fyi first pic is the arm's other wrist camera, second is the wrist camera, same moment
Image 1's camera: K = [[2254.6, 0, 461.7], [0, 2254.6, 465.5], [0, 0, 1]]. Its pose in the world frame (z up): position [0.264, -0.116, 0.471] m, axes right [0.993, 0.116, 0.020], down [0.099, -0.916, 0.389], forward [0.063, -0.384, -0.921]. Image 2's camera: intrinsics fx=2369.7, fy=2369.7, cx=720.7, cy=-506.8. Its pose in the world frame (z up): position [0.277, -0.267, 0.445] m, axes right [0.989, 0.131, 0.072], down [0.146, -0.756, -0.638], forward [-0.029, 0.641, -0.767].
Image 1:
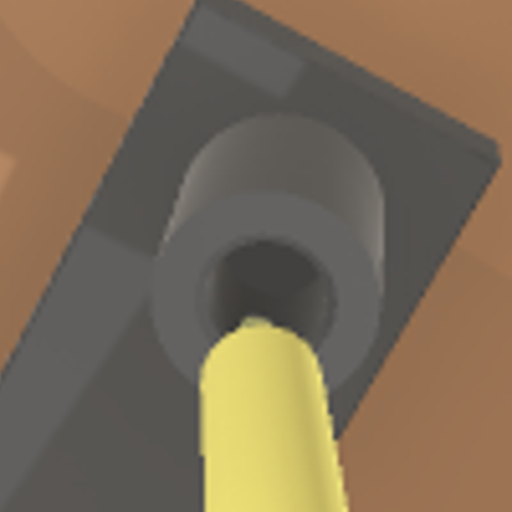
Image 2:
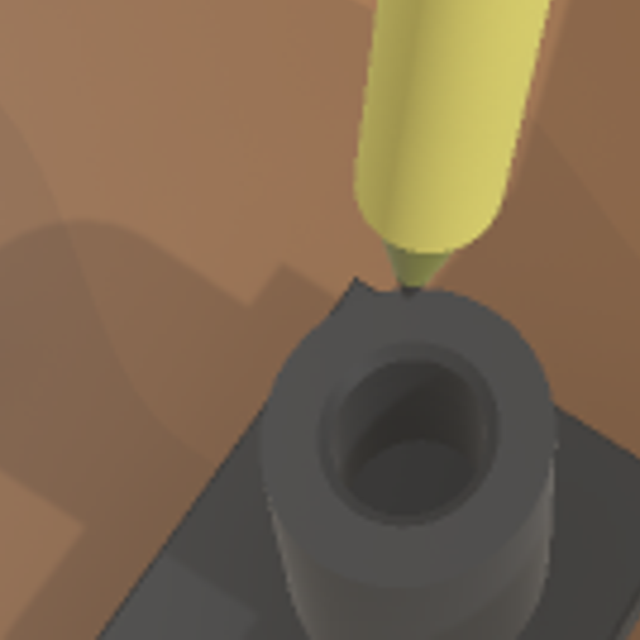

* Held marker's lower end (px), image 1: (253, 317)
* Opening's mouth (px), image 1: (265, 302)
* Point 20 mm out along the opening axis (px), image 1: (254, 364)
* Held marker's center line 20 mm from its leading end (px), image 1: (260, 379)
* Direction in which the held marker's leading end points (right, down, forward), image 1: [-0.12, -0.36, 0.93]
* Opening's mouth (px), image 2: (408, 431)
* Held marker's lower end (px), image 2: (409, 292)
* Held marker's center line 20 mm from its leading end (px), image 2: (428, 187)
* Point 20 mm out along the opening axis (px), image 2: (401, 350)
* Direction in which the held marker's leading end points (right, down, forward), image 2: [-0.17, 0.65, 0.74]
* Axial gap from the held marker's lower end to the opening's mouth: 19.4 mm
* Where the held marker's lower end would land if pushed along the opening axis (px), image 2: (415, 375)
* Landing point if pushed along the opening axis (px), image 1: (265, 259)

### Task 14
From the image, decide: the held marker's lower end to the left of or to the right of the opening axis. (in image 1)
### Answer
Left

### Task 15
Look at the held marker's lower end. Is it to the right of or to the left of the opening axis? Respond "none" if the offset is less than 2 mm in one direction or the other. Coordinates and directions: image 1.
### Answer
none

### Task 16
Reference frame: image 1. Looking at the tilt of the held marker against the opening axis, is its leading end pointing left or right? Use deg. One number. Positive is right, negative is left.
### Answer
-5

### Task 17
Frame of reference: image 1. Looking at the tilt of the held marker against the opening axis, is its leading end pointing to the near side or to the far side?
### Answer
Far side

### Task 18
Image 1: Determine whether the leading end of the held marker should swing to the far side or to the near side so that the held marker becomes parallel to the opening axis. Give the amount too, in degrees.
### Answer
3 deg to the near side

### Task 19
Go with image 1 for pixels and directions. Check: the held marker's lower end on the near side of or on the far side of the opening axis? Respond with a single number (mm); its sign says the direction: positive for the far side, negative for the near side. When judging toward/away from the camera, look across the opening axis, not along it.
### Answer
-4.9
